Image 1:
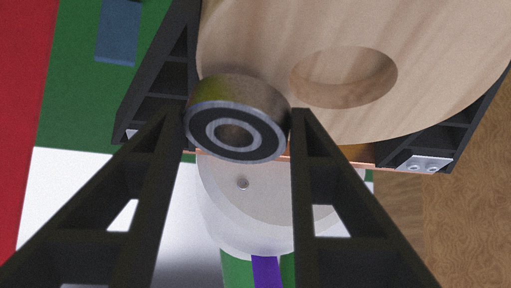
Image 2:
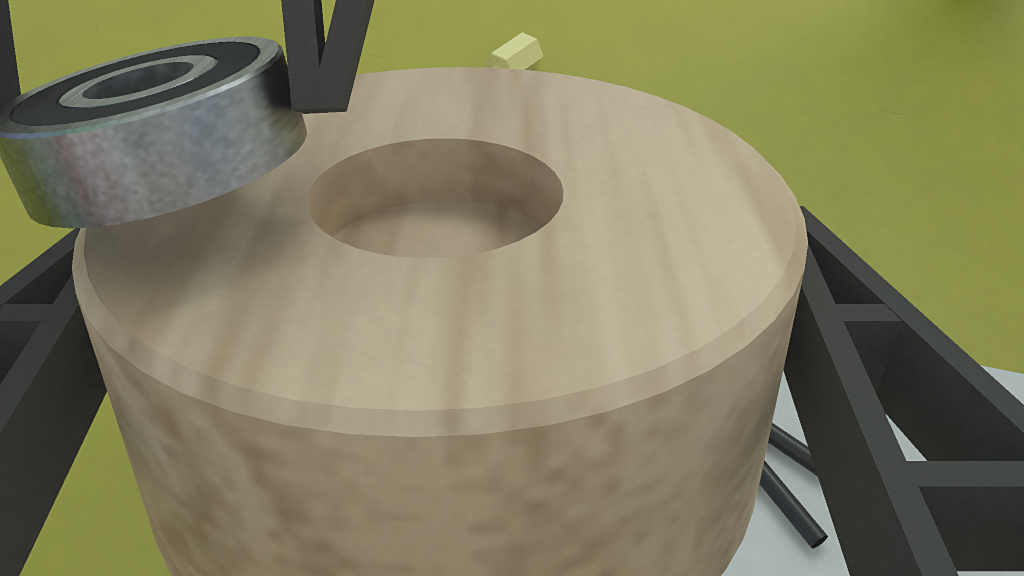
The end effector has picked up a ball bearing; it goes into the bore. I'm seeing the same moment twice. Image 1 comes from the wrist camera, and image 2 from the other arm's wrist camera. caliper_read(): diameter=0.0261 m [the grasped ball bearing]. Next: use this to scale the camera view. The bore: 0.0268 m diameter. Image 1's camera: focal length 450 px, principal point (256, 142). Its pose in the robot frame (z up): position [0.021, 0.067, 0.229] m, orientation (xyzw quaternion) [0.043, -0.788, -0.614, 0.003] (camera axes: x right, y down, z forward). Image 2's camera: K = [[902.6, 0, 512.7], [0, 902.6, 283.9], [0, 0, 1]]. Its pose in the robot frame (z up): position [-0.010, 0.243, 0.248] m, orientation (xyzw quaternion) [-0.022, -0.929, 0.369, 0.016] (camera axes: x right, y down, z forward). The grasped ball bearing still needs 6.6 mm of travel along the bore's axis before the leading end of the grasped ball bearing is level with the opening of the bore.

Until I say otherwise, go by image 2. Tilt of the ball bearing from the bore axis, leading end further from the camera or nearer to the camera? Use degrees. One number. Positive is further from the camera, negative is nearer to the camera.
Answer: -6
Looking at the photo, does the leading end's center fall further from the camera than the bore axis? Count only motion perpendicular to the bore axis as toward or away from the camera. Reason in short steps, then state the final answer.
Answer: Image 2: leading end at (171, 164), bore at (436, 191)
Image 1: leading end at (240, 109), bore at (341, 80)
Let g be the gap along the axis, d the offset away from image 2's camera, and s the offset to the right in image 2
s ≈ -25.2 mm
In image 2 it looks 3.6 mm out along the axis: 0.89 g + 0.46 d + 0.07 s = 3.6
In image 1 it looks 4.6 mm out along the axis: 0.82 g - 0.57 d + 0.06 s = 4.6
Solving: g = 6.6 mm, d = -1.2 mm
Final answer: No
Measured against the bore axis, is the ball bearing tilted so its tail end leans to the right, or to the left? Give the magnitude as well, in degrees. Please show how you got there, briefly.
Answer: Leading end at (171, 164)
10 mm back along its center line: (131, 60)
If it were straight, that would be at (147, 61)
The difference has a component of 18.0 px to the left
At about 11.91 px/mm, that's 18.0 / 11.91 = 1.5 mm
Its tail end leans asin(1.5 / 10) = 9° that way, so its leading end points to the right
Final answer: 9° left
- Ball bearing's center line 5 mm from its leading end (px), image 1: (236, 125)
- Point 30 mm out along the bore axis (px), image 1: (349, 194)
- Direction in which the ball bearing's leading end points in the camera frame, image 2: [0.17, 0.86, 0.48]
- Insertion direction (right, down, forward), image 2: [0.00, 0.83, 0.55]
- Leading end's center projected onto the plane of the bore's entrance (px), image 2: (185, 225)
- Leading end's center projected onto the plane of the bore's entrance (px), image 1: (241, 87)
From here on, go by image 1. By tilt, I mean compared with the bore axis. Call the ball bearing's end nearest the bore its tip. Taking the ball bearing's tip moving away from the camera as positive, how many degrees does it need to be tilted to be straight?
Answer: -6°
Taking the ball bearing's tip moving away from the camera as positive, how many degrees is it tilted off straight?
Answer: 6°
